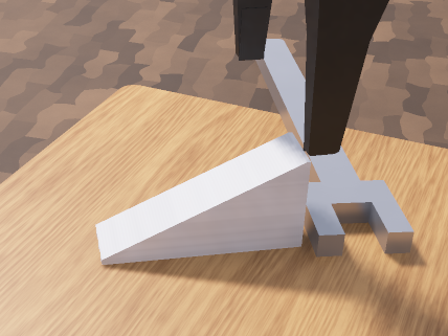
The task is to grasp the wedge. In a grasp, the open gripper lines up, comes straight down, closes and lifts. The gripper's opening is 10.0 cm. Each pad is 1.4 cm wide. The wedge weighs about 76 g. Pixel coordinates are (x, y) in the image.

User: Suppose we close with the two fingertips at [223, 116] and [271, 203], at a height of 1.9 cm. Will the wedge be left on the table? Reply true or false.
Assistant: true
